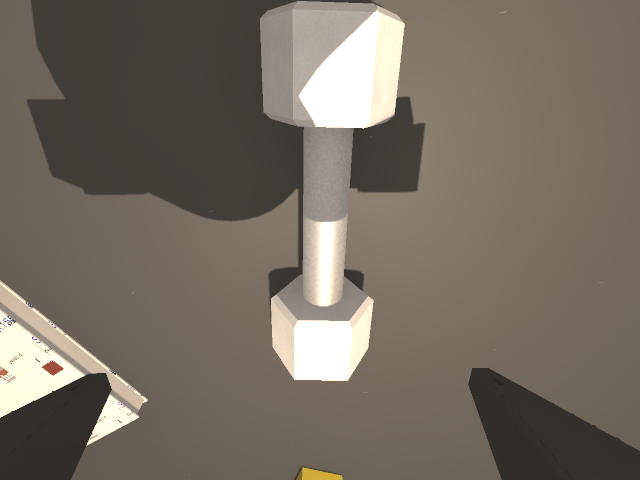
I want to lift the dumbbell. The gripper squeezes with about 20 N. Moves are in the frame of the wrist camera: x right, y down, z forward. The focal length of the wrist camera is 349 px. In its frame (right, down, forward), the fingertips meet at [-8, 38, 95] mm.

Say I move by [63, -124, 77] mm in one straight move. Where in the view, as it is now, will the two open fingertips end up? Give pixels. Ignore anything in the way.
[332, 64] and [530, 63]

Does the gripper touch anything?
Yes.
